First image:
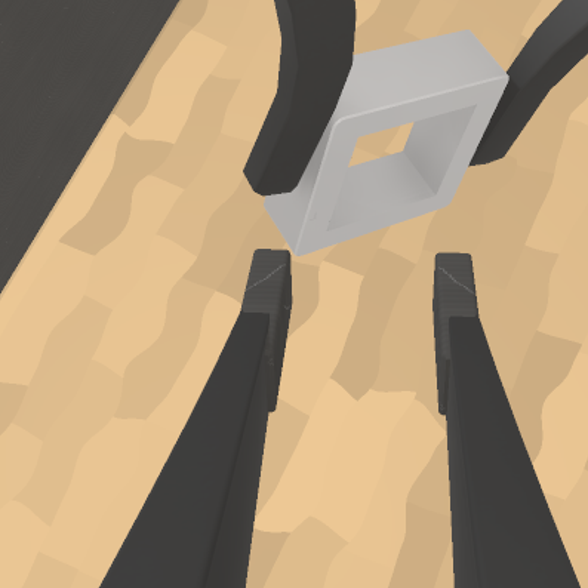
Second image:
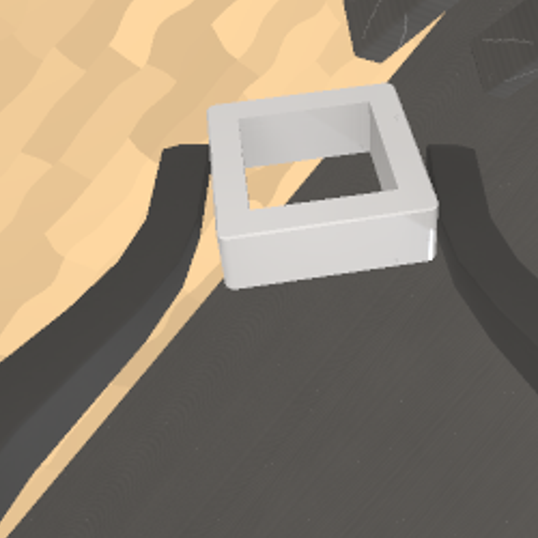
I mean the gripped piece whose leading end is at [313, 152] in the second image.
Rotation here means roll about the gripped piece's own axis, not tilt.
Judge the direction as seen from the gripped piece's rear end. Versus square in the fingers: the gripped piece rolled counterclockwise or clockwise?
Clockwise

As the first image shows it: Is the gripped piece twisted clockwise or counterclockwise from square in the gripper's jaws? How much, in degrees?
Counterclockwise, 9 degrees

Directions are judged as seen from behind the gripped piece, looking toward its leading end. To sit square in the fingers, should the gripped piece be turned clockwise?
No

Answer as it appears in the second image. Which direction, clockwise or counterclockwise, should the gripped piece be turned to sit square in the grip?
Clockwise
